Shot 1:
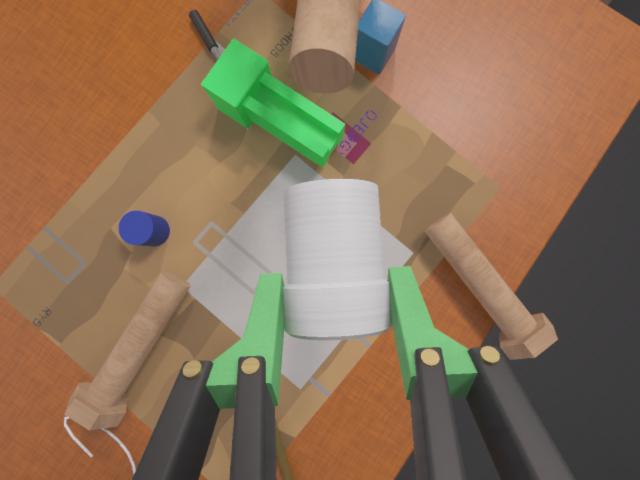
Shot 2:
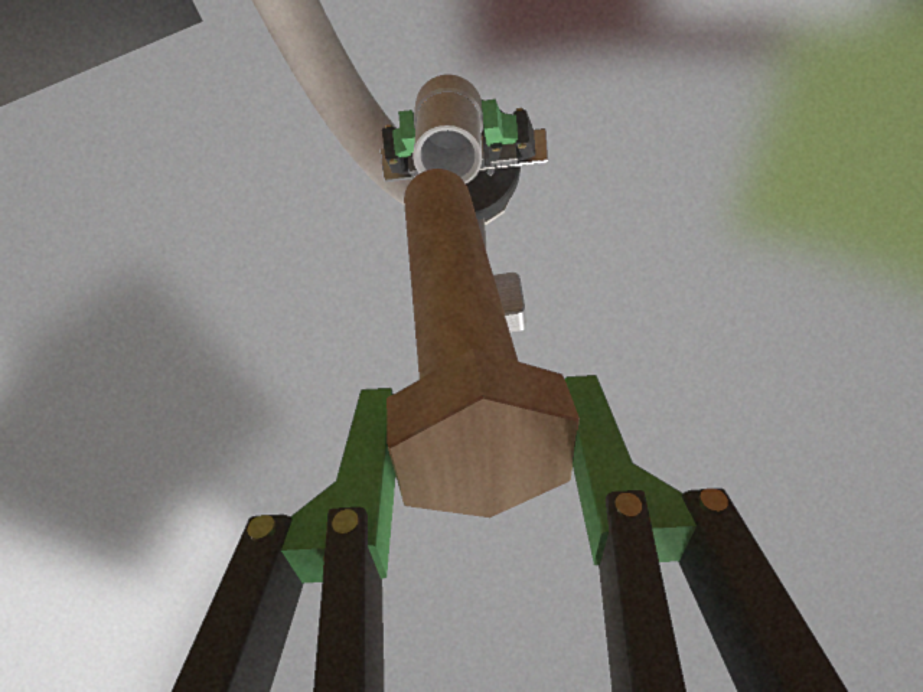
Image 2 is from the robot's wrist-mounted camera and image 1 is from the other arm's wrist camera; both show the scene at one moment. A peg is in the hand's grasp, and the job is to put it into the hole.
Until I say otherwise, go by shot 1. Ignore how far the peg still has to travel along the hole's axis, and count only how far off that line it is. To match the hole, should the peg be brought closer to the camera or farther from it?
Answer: Closer
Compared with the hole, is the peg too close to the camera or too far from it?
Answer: Too far
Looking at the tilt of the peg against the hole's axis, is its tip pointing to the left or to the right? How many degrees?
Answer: 8.2° left
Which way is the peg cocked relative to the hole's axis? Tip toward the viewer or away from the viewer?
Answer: toward
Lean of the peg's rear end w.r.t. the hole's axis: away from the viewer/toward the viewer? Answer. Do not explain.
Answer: away
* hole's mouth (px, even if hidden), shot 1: [330, 191]
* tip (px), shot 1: [321, 73]
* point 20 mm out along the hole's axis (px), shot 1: [327, 135]
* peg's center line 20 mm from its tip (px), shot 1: [325, 30]
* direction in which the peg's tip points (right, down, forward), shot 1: [-0.09, 0.97, -0.23]
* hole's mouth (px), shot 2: [447, 158]
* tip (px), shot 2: [437, 200]
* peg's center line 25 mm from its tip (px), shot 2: [443, 232]
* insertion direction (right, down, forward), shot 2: [-0.01, -0.79, 0.61]
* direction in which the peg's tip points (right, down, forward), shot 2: [-0.14, -0.67, 0.73]
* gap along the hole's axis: 50.7 mm
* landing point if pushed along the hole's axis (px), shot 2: [440, 131]
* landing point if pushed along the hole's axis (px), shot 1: [327, 199]
